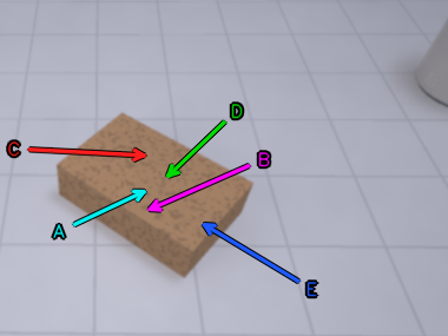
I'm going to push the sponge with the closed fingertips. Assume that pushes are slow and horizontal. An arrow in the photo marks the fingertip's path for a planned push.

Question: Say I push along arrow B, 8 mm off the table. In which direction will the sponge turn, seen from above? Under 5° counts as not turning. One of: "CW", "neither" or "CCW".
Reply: CW
